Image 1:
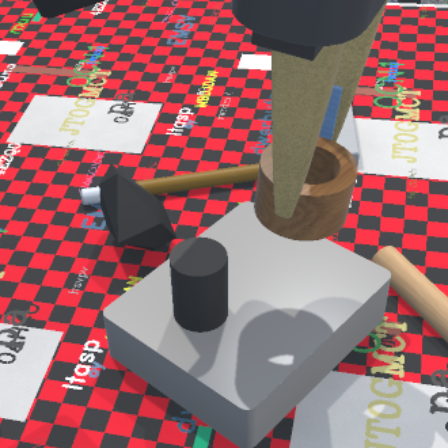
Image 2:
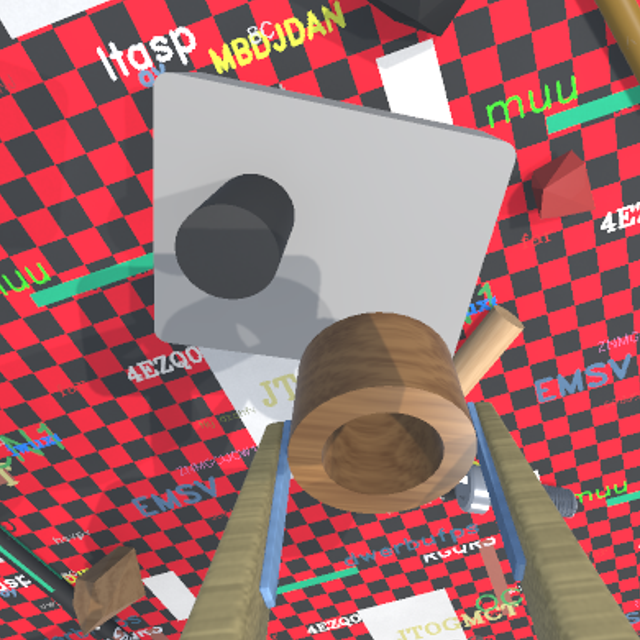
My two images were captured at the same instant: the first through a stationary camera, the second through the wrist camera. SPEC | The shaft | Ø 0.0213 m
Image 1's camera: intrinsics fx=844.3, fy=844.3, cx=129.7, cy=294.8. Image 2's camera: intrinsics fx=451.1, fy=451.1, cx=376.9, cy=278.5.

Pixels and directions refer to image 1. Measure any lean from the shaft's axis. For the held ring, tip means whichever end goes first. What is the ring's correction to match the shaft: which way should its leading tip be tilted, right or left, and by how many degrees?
Right, 5.0 degrees
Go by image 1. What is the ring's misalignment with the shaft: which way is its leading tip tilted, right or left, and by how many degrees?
Left, 5.0 degrees
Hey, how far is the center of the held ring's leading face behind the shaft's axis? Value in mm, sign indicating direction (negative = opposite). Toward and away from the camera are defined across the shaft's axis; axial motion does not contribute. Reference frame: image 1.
15.5
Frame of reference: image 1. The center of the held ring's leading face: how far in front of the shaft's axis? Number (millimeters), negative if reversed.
-15.5
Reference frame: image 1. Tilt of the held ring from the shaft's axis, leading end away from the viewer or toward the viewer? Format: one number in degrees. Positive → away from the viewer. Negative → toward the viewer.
2.1
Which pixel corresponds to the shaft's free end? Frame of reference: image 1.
(198, 256)
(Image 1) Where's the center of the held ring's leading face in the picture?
(300, 209)
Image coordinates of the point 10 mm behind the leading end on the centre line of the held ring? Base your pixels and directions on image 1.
(304, 188)
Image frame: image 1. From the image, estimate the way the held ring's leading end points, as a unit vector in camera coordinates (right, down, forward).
[0.01, 0.68, 0.74]
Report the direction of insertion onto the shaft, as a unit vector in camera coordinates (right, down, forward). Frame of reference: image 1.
[0.09, 0.71, 0.70]
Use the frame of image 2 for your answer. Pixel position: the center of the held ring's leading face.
(376, 375)
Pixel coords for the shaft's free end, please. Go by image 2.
(227, 254)
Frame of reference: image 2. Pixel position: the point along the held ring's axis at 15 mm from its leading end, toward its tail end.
(380, 429)
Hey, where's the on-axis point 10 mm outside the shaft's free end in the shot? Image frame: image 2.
(214, 273)
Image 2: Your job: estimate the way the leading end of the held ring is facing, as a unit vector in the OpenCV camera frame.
[-0.06, -0.50, 0.86]
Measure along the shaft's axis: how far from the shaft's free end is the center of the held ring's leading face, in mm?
9.1 mm
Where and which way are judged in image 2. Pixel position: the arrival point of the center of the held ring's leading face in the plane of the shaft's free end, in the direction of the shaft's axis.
(374, 351)
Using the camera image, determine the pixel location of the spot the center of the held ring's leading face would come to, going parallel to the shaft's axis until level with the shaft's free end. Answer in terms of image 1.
(298, 228)
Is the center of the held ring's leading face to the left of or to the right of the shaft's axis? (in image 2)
right
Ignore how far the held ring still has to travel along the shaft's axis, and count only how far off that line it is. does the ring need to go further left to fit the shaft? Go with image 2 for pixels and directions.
yes
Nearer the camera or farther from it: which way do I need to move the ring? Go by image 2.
Nearer the camera.
